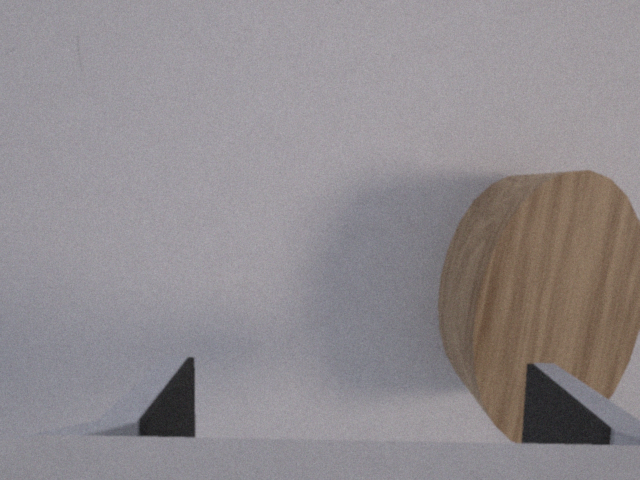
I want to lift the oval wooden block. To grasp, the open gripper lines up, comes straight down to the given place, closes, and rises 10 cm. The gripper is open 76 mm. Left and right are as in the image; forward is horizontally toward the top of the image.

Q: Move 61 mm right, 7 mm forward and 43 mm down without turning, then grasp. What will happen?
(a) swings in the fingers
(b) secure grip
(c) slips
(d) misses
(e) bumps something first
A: b
